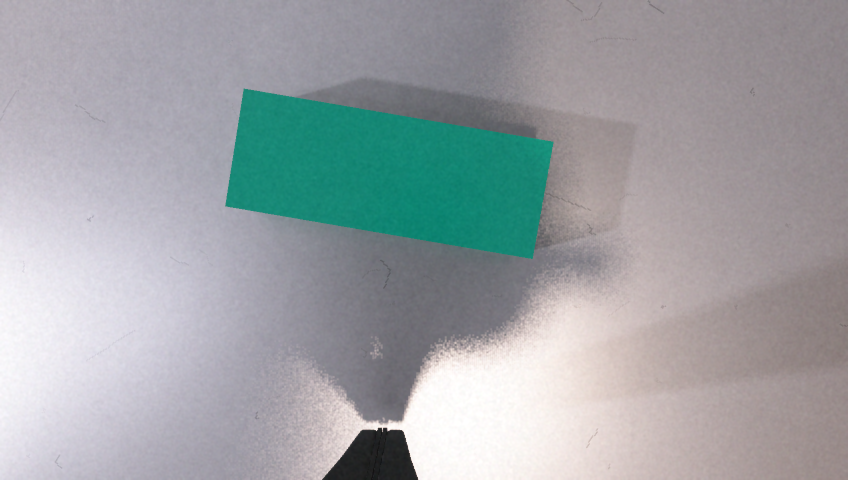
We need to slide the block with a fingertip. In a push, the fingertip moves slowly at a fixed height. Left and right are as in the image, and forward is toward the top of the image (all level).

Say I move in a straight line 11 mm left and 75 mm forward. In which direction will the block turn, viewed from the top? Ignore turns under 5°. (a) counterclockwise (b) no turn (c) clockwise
c

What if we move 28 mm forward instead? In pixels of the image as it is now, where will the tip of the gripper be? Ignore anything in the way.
(382, 325)

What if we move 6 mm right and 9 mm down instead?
(407, 428)
